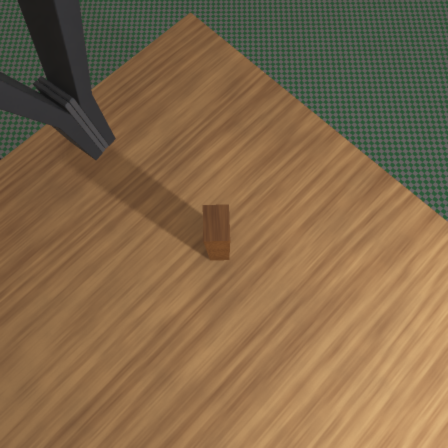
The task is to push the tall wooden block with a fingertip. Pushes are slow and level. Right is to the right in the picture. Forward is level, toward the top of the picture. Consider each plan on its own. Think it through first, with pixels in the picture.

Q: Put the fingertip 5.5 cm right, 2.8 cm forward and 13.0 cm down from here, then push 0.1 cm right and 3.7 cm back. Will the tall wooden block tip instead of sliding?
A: Center of mass: (218, 237)
Path: (219, 187) to (221, 227)
The push is 8.0 cm up, and the edge of the base is 1.5 cm past the center of mass.
Tipping takes table friction over about 0.2, and most tables have more.
Answer: Yes

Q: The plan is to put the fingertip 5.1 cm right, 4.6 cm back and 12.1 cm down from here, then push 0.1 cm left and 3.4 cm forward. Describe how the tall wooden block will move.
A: Center of mass: (218, 237)
Path: (213, 269) to (212, 228)
The push is 8.9 cm up, and the edge of the base is 1.5 cm past the center of mass.
Tipping takes table friction over about 0.2, and most tables have more.
Answer: It starts to tip over.

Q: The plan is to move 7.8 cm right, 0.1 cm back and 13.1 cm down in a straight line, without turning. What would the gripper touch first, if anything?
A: Path of the gripper's tip: (92, 140) to (246, 218)
Height above the table: 21.0 cm to 7.9 cm
After 12.3 cm, a finger hits the tall wooden block at (229, 210).
Answer: The tall wooden block
